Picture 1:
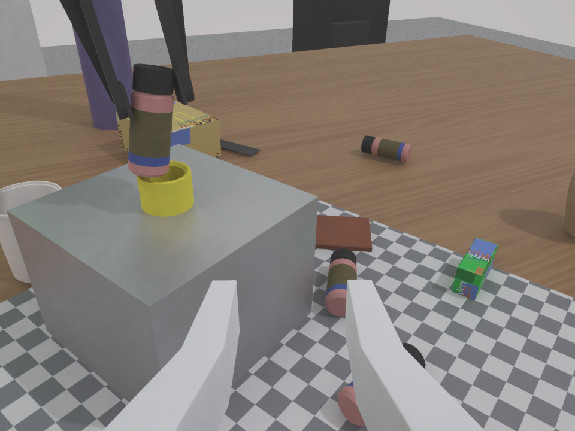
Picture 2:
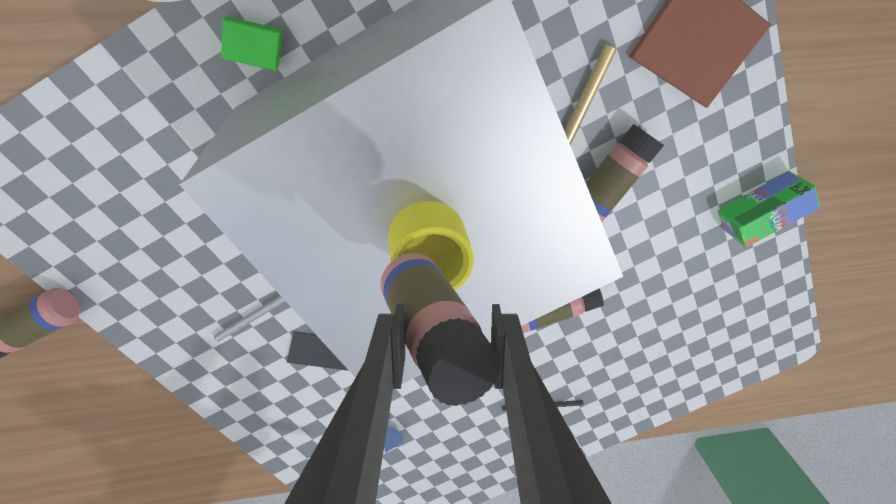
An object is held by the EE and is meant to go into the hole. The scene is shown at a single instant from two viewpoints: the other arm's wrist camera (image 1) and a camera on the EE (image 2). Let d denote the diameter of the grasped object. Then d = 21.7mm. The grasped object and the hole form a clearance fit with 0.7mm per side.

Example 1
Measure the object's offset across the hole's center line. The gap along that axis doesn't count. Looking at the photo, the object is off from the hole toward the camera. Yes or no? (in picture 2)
No
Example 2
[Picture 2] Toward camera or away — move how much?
2.4 mm toward the camera.
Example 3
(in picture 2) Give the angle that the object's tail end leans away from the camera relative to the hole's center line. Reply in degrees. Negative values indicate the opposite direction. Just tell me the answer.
-4
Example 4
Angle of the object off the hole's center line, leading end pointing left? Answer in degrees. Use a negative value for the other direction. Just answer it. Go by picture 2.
12
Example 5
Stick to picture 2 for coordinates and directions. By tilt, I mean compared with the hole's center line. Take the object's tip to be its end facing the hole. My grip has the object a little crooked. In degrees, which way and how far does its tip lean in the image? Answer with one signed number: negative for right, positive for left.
12°
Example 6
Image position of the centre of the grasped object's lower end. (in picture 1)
(148, 172)
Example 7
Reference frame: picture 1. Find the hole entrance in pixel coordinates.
(163, 171)
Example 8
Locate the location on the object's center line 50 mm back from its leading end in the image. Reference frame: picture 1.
(153, 80)
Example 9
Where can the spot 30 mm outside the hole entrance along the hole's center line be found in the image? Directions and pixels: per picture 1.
(157, 121)
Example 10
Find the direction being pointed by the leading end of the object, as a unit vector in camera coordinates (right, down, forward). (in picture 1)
[-0.16, 0.92, 0.36]
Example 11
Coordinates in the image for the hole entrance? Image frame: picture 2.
(432, 264)
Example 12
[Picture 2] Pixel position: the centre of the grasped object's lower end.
(408, 278)
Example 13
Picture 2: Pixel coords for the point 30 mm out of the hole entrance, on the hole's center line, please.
(443, 315)
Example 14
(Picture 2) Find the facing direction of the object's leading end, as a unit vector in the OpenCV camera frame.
[-0.33, -0.41, 0.85]
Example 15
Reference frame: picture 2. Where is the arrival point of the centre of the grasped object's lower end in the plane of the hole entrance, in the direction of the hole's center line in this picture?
(408, 274)
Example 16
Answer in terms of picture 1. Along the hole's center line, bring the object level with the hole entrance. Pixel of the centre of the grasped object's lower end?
(149, 176)
